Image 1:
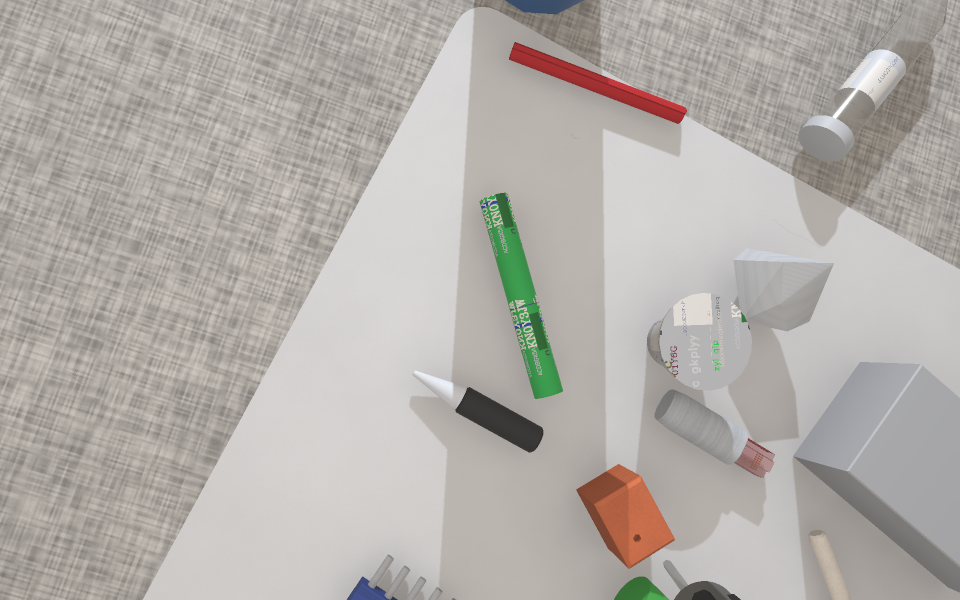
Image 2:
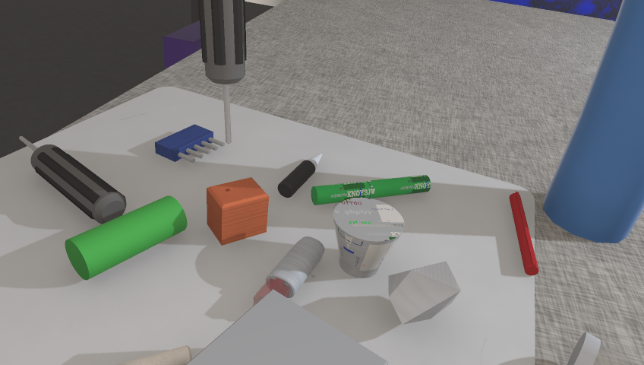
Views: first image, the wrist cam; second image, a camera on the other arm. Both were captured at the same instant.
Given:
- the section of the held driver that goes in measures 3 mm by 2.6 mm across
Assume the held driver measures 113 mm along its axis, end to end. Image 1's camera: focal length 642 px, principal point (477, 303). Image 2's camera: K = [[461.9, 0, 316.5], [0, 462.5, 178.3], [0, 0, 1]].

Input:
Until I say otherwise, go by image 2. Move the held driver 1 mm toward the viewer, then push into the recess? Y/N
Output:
No. Tilt the held driver's rear end 3° to the right and 7° toward the viewer, pivoting on its tip. Roll it 15° anticlockwise, as seen from its rear end. Then make that move, and push it straight in.
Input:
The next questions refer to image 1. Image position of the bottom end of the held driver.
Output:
(667, 563)
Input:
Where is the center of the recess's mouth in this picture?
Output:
(637, 538)
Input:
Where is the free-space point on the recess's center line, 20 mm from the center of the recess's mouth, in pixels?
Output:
(657, 555)
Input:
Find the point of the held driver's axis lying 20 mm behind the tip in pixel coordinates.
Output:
(686, 590)
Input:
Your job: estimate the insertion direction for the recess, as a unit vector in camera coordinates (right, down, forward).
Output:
[-0.12, 0.07, 0.99]
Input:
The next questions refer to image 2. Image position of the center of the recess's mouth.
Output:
(227, 189)
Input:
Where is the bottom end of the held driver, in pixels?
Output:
(228, 142)
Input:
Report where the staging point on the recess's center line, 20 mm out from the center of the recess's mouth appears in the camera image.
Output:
(227, 159)
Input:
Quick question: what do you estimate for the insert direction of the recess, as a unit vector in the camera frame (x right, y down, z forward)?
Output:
[-0.12, 0.84, 0.53]
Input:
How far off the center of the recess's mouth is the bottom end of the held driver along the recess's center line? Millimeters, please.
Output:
30 mm
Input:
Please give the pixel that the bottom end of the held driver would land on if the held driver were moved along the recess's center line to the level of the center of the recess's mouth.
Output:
(227, 189)
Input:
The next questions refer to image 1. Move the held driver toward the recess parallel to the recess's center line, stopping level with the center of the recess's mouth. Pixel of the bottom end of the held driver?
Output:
(635, 538)
